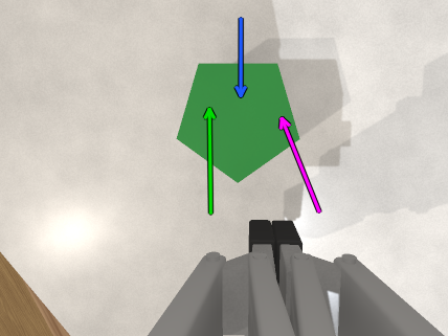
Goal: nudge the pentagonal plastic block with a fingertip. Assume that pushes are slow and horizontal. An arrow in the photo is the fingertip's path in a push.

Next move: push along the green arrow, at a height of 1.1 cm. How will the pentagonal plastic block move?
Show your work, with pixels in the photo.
The push goes from [210, 213] to [209, 109].
In the photo, it goes mostly up.
The center of mass is at [239, 119].
The push's line passes left of the center of mass.
Pushing up, left of the center of mass, turns it clockwise.
Answer: It slides, and turns clockwise by about 30° (seen from above).
